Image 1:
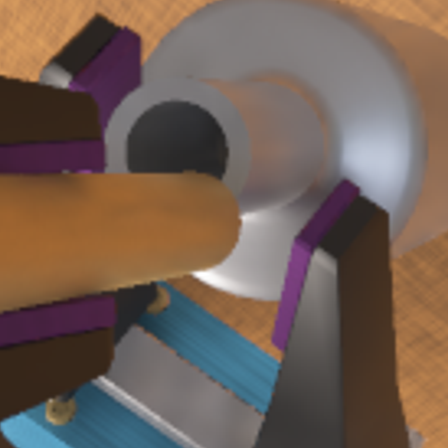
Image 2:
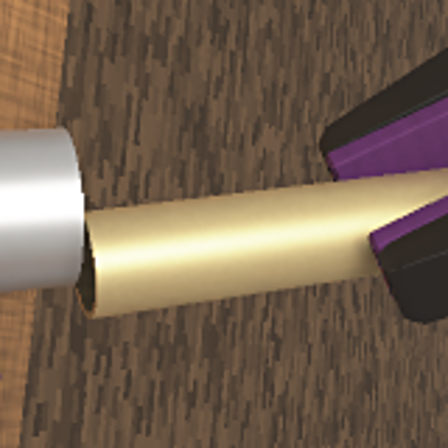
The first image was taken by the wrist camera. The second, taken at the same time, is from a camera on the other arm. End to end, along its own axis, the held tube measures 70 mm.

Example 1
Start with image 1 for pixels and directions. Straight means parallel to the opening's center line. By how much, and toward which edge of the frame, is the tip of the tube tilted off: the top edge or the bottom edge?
2.4° toward the bottom edge
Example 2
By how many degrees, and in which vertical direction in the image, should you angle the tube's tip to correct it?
2.4° up
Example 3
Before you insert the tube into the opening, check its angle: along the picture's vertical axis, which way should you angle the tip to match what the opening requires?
Up
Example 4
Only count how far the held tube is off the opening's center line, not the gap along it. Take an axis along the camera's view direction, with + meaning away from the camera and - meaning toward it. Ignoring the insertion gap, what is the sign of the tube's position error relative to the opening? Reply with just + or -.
-
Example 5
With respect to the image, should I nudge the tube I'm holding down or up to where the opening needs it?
up
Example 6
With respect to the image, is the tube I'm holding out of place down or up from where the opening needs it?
down
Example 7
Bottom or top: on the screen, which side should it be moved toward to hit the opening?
top
